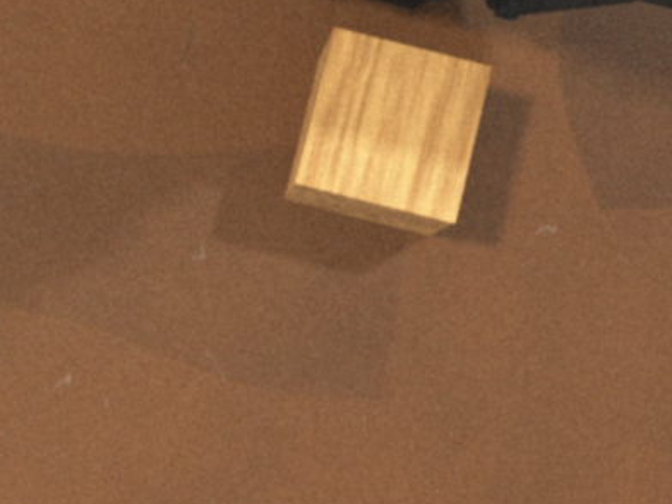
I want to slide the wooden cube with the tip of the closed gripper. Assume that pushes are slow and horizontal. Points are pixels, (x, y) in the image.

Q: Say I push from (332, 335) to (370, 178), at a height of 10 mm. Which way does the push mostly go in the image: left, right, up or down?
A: up

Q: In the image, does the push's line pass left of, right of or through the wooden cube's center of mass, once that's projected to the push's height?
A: Through it

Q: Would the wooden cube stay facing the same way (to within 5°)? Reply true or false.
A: true
